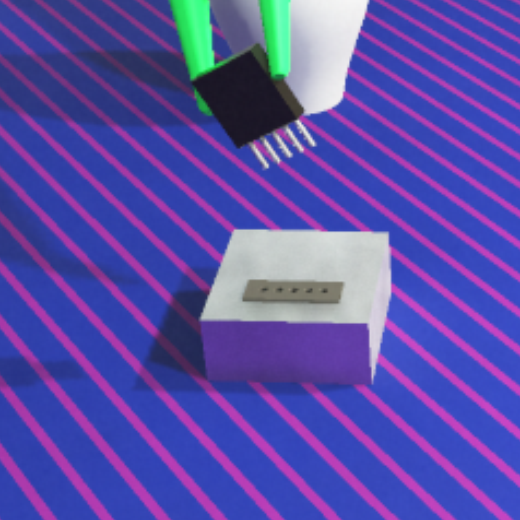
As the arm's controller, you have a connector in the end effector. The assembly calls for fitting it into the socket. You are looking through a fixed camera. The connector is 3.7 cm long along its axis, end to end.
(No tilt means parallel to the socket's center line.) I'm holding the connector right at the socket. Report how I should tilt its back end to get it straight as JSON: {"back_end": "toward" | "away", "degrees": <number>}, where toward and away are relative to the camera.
{"back_end": "toward", "degrees": 12}
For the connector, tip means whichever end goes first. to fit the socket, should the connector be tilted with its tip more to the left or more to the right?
left
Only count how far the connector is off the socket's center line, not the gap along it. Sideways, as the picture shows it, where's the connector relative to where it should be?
Too far right
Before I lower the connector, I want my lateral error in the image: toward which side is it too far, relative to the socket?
The right.
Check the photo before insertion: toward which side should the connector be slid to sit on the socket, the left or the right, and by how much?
The left, 2.5 mm
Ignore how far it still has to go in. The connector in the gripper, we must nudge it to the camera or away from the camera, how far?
To the camera, 5.4 mm.
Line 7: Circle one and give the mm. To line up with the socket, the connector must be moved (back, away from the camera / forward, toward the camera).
Forward, toward the camera, 5.4 mm
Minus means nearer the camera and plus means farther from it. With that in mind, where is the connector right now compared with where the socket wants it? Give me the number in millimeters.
+5.4 mm
